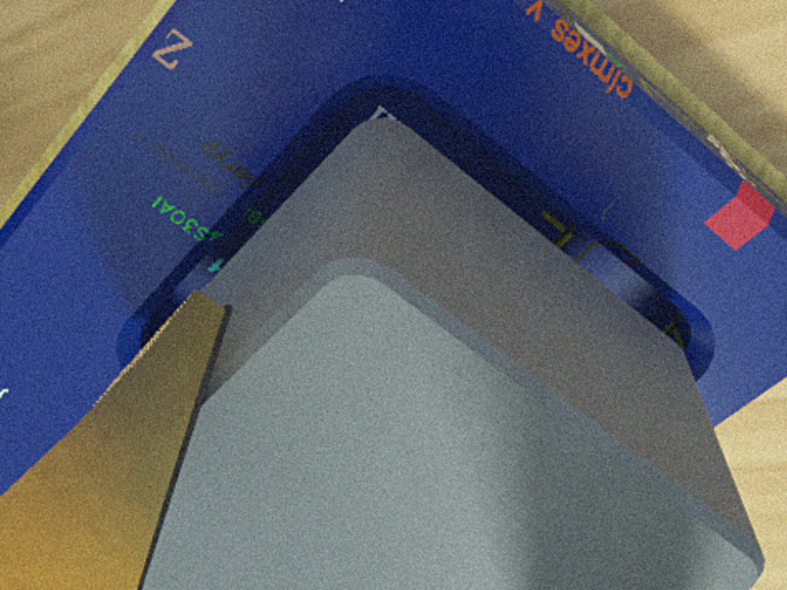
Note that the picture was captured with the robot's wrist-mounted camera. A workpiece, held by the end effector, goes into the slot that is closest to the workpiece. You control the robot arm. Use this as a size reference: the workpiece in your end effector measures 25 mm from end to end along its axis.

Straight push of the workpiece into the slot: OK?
Yes. It's lined up and straight, so push it straight in.
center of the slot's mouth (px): (405, 353)
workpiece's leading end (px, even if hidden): (403, 362)
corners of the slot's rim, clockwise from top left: (380, 72), (717, 347), (424, 563), (115, 358)
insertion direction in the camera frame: [0.07, -0.39, 0.92]
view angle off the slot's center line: 41 degrees
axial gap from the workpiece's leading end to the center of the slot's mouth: 2 mm
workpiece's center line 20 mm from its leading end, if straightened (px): (391, 523)
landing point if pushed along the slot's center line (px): (404, 349)
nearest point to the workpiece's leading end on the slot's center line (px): (404, 366)
